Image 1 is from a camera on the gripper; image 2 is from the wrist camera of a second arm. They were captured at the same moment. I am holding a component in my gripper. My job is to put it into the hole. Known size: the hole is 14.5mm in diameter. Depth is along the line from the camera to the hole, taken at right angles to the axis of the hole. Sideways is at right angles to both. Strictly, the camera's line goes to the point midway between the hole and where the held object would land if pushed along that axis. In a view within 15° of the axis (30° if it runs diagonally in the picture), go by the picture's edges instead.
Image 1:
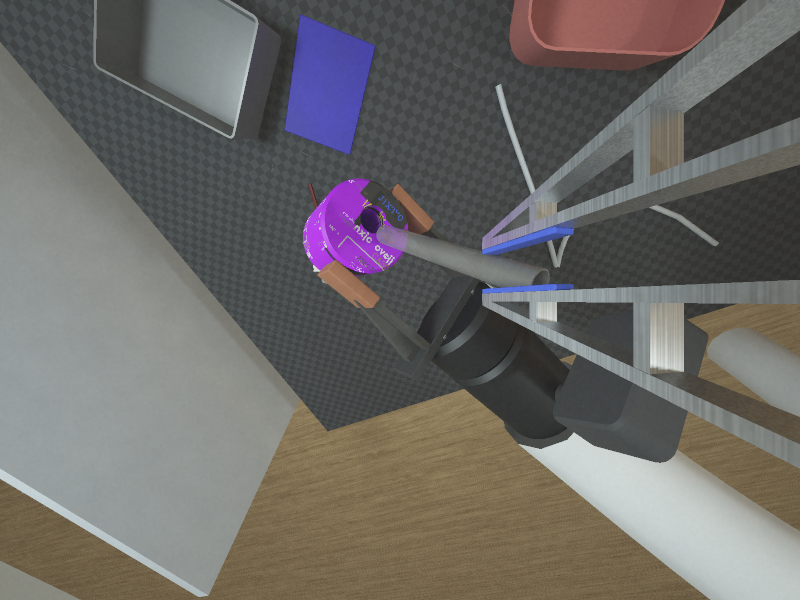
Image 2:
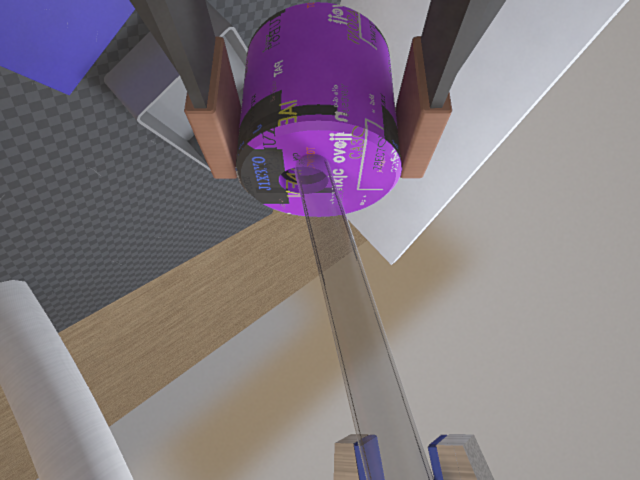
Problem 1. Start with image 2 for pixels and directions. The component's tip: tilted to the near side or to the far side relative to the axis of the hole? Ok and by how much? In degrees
19° to the far side
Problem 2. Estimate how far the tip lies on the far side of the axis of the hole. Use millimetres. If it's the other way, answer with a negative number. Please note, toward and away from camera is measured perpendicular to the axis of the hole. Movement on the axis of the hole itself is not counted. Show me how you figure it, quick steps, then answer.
Image 2: tip at (312, 169), hole at (303, 181)
Image 1: tip at (384, 234), hole at (373, 219)
Let g be the gap along the axis, d the offset away from image 2's camera, and s the offset to the right in image 2
s ≈ 2.4 mm
In image 2 it looks -3.3 mm out along the axis: 0.84 g + 0.54 d - 0.01 s = -3.3
In image 1 it looks 9.2 mm across the axis (down is positive): -0.96 d + 0.27 s = 9.2
Solving: g = 1.8 mm, d = -8.9 mm
Final answer: -8.9
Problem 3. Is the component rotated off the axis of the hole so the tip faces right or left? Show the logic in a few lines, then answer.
Tip at (312, 169)
50 mm back along its center line: (356, 327)
If it were straight, that would be at (311, 358)
The difference has a component of 41.1 px right
At about 4.86 px/mm, that's 41.1 / 4.86 = 8.5 mm
Its tail end leans asin(8.5 / 50) = 10° that way, so its tip points left
Final answer: left
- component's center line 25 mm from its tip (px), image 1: (413, 243)
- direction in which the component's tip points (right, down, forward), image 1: [-0.56, -0.33, 0.76]
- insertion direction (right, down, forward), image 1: [-0.48, 0.00, 0.88]
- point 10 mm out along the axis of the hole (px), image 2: (303, 211)
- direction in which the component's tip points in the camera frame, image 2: [-0.18, -0.72, 0.67]
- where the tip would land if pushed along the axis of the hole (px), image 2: (312, 163)
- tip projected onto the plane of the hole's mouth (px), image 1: (382, 235)
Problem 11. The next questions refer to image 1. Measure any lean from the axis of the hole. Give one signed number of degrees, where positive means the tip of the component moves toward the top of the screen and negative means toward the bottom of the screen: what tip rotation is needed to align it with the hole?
-21
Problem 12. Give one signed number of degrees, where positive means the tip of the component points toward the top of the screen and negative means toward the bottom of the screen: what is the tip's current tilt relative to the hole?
21
